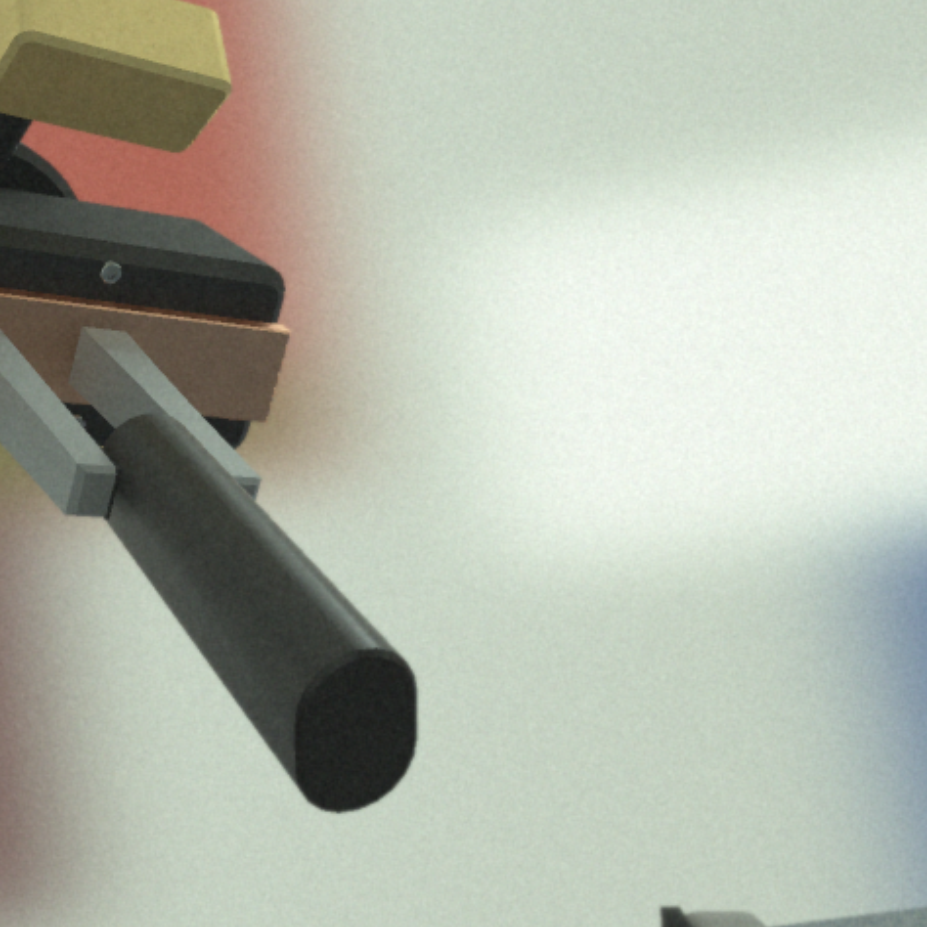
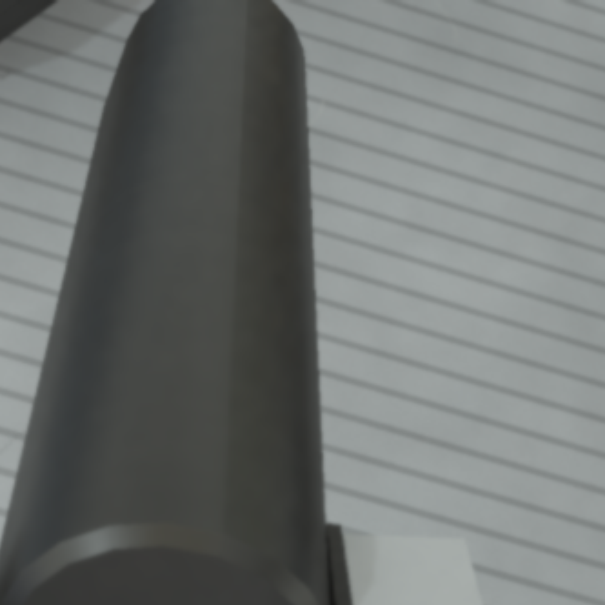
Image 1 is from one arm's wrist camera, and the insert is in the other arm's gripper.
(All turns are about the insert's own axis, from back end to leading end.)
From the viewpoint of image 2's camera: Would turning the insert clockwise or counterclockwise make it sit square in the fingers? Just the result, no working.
Counterclockwise
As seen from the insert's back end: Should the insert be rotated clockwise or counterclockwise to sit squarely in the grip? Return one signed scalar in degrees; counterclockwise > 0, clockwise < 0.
18
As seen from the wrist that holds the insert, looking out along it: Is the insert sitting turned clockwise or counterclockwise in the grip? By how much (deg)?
Clockwise, 18°
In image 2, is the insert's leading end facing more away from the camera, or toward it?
Away
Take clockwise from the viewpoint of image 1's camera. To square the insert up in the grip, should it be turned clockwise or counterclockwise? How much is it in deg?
Clockwise, 18°
